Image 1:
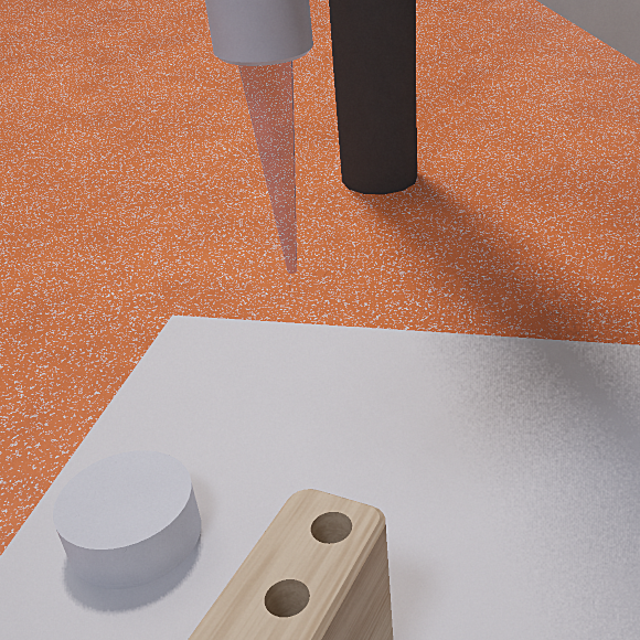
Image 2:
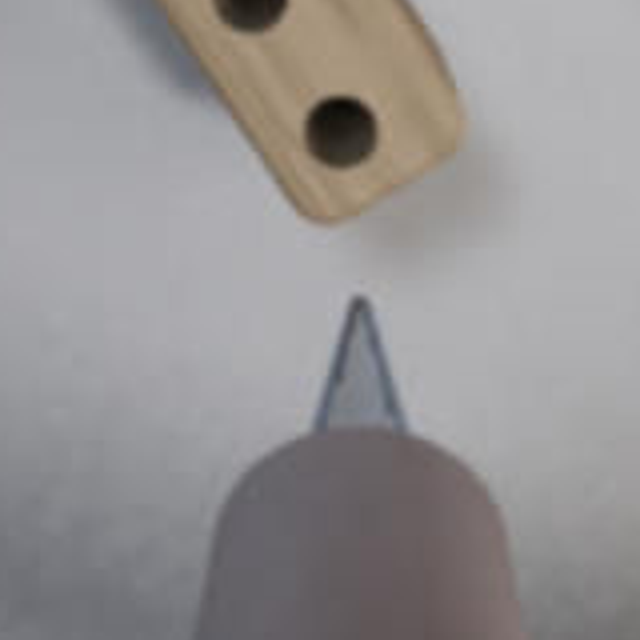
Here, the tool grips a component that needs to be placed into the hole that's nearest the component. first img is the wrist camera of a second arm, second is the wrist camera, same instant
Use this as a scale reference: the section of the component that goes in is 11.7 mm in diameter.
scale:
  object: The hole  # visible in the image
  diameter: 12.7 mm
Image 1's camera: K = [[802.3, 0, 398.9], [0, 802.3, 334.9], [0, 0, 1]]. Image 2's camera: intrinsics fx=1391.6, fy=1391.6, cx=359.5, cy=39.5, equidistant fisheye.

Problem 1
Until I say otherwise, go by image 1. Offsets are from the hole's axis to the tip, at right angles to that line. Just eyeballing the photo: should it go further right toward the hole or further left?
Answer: It should go further right.
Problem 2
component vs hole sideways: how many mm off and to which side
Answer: 1.9 mm, left
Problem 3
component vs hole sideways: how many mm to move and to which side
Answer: 1.9 mm, right
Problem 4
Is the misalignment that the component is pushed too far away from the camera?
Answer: Yes
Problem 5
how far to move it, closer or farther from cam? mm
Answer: closer, 2.6 mm
